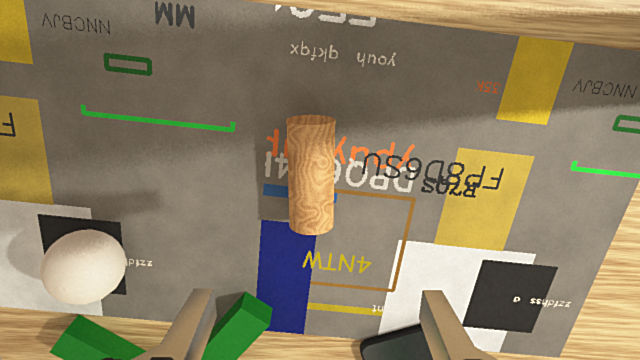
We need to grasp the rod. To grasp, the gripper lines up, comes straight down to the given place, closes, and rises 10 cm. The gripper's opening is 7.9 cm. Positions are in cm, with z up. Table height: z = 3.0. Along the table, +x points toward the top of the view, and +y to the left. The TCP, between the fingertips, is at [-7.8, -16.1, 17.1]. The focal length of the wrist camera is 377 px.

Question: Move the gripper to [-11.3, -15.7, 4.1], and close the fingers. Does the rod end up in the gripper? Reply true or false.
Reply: true

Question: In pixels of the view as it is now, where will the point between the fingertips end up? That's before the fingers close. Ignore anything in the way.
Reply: [314, 224]

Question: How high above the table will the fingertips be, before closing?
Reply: 1.1 cm

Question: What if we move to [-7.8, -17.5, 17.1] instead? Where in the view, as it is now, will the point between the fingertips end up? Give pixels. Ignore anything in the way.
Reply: [354, 304]

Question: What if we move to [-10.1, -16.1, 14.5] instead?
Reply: [318, 306]

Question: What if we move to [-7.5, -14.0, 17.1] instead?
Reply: [265, 298]
